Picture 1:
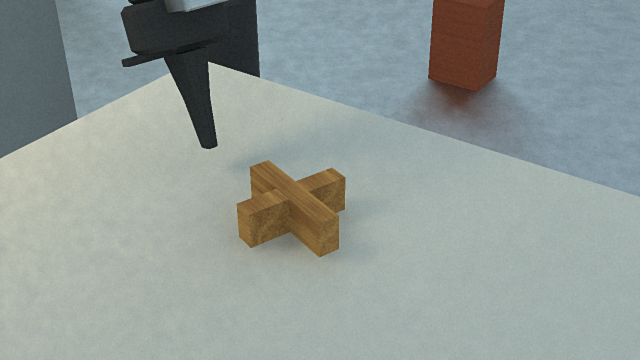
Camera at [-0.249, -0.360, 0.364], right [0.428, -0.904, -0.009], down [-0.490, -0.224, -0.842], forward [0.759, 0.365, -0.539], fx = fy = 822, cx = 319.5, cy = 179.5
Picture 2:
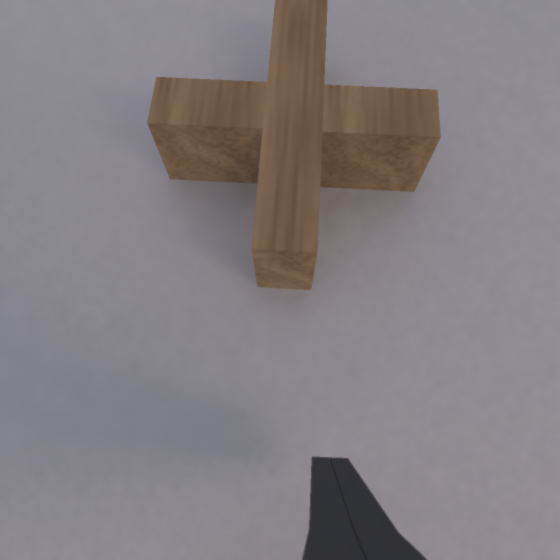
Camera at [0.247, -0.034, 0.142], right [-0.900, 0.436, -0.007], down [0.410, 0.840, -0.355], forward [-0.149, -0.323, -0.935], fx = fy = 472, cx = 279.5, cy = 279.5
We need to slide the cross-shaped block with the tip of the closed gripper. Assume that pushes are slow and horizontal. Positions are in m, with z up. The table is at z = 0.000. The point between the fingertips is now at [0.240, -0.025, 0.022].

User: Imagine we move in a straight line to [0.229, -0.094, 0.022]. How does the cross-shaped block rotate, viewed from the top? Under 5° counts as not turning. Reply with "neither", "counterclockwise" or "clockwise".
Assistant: clockwise

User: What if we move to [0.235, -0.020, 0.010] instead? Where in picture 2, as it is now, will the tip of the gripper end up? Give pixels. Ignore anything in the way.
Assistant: [350, 489]

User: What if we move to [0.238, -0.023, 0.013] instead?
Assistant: [332, 486]

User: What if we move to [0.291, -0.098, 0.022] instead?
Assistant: [29, 307]

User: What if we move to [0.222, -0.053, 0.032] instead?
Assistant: [341, 335]
